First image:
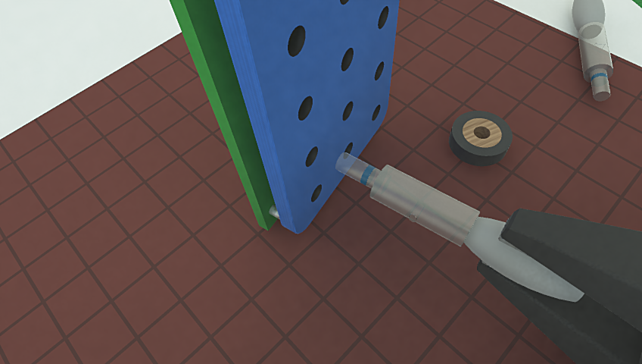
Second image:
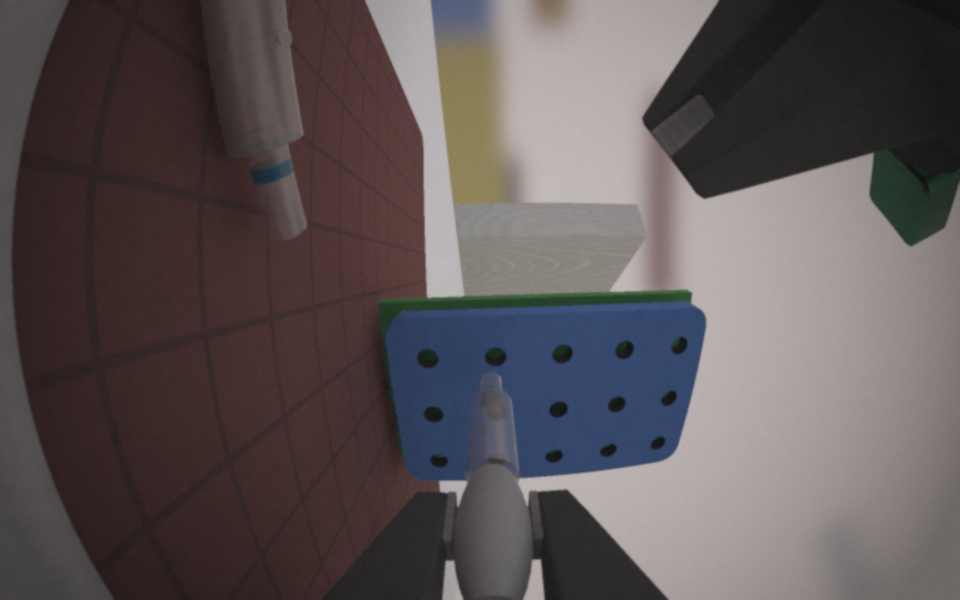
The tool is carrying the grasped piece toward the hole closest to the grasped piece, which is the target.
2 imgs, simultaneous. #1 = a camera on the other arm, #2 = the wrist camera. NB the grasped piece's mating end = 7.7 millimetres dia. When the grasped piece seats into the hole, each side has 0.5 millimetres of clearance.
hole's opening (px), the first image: (311, 156)
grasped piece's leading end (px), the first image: (340, 160)
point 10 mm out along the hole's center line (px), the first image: (333, 167)
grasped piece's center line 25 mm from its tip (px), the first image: (397, 190)
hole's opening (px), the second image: (495, 357)
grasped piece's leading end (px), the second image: (491, 380)
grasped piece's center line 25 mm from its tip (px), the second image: (491, 417)
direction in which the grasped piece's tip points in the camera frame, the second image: [0.02, -0.28, 0.96]
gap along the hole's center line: 10 mm
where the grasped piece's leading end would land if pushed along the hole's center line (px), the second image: (490, 369)
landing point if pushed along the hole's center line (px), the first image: (319, 150)
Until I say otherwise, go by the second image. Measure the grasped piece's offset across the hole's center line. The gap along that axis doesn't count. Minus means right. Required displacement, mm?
-3 mm
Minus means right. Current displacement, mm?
3 mm
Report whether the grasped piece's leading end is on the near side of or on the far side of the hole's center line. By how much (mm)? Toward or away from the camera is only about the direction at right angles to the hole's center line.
5 mm to the far side
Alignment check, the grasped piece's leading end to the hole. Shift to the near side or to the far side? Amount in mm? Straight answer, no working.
5 mm to the near side
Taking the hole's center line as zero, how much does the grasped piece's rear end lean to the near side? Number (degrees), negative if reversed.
+1
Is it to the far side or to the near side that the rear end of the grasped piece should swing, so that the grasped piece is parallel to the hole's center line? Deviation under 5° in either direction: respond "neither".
neither
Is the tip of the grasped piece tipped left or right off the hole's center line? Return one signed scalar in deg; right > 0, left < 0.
+2
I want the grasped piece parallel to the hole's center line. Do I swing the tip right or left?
left
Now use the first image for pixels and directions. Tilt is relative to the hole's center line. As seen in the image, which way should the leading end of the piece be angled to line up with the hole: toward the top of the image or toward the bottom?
bottom
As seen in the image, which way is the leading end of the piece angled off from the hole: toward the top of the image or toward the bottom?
top
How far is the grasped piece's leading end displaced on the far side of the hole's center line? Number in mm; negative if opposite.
+5
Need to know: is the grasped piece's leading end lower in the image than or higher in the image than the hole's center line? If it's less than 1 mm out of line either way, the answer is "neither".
higher
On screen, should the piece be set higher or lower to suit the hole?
lower
